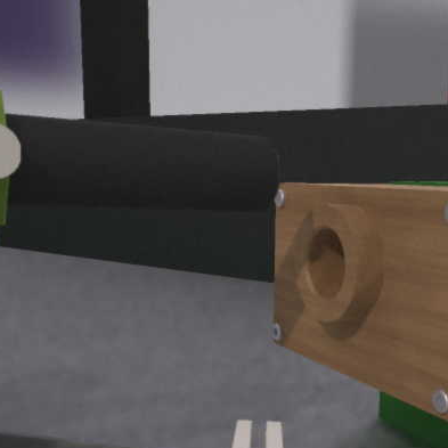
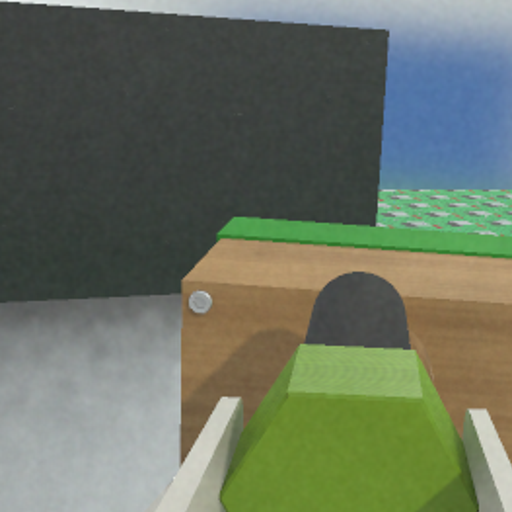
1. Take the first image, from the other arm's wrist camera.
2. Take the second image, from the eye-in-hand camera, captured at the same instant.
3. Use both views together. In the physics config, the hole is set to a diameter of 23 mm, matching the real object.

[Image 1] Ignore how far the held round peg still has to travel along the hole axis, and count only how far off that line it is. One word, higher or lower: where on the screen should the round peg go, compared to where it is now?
lower
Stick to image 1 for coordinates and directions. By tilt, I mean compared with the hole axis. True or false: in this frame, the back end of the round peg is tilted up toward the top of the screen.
True
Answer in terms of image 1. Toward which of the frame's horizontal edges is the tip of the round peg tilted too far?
Toward the bottom edge
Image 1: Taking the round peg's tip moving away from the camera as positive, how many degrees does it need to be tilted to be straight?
-2.0°
